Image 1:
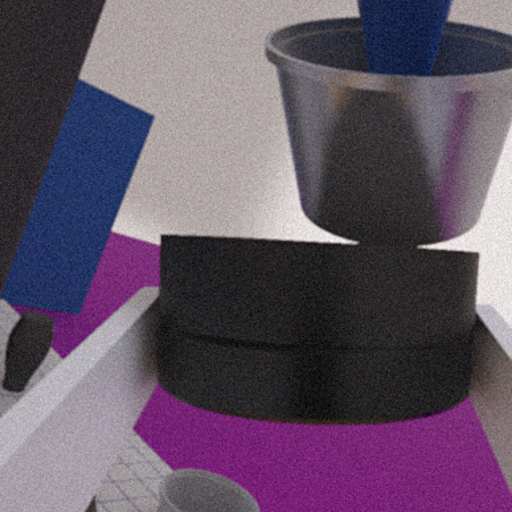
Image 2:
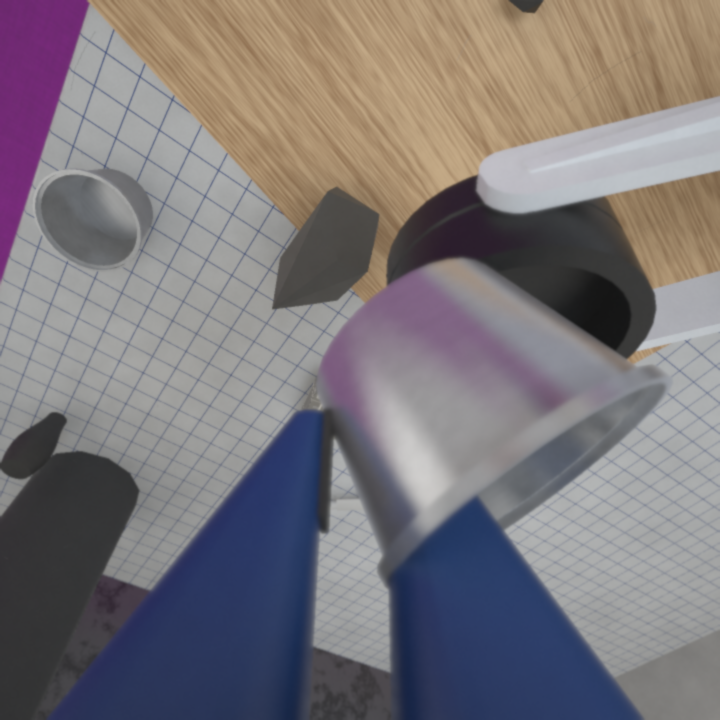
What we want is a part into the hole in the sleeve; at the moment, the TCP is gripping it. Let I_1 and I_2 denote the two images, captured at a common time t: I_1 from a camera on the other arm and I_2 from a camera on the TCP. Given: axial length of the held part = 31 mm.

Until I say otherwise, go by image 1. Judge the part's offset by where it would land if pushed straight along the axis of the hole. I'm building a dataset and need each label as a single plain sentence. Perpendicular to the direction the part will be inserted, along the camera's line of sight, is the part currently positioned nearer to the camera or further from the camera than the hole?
It is positioned further from the camera.
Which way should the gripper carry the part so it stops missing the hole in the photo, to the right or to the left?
It should carry it to the left.
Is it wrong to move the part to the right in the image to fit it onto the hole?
Yes
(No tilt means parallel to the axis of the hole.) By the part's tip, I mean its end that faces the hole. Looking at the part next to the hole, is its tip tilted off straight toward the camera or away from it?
Its tip is tilted off away from the camera.
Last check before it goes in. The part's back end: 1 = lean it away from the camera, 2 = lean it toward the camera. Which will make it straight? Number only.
1
